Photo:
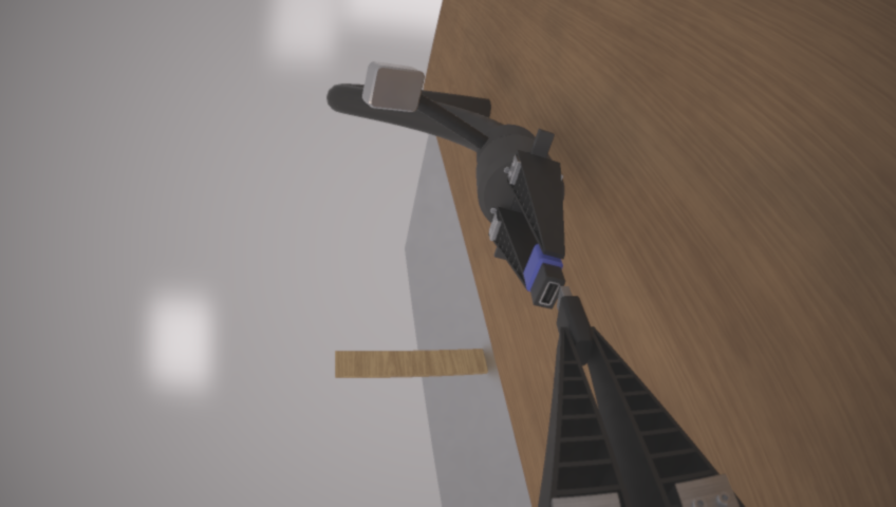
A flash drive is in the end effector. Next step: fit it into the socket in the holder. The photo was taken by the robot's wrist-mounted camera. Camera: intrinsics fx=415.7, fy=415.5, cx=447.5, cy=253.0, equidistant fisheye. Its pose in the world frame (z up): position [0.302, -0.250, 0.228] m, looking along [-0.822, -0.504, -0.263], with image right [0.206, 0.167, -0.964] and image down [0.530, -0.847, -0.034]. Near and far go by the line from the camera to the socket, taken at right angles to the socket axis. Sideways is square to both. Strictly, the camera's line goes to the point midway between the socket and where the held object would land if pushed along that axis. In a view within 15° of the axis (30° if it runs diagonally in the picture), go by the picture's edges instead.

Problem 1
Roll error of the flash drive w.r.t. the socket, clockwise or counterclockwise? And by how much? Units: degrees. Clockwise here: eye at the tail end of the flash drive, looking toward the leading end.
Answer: Counterclockwise, 14.6°

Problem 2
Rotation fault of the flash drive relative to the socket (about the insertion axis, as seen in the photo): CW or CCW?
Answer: CCW

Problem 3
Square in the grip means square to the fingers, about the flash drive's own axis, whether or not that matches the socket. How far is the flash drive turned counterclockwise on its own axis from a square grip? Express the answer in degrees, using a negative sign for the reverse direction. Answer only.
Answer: 0.0

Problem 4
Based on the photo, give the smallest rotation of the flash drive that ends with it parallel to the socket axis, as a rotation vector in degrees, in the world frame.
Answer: [1, 0, -2]

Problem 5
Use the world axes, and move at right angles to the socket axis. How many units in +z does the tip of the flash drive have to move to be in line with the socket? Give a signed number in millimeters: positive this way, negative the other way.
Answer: +4

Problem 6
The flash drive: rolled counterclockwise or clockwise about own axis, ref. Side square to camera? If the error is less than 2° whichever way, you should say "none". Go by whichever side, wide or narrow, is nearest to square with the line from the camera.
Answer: Clockwise

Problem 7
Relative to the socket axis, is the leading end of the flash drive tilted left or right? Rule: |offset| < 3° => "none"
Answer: none

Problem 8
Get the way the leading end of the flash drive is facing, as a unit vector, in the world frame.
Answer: [-0.97, -0.04, -0.25]

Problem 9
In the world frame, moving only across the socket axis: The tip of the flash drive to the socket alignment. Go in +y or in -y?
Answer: -y

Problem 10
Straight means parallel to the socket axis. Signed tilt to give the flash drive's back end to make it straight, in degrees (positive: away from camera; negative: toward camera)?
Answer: +2.1°

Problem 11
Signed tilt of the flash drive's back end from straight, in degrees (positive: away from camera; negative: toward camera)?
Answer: -2.1°

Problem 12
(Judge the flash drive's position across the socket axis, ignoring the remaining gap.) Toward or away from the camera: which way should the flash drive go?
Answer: Away from the camera

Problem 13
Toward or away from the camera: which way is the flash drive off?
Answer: Toward the camera
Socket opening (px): [549, 293]
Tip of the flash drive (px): [562, 296]
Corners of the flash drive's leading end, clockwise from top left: [560, 285], [569, 285], [565, 306], [556, 306]
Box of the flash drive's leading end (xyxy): [556, 285, 569, 306]
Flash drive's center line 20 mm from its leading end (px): [571, 321]
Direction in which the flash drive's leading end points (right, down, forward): [0.04, -0.47, 0.88]
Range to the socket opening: 20.9 cm
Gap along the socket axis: 7 mm
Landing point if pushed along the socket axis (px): [560, 288]
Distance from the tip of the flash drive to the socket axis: 6 mm
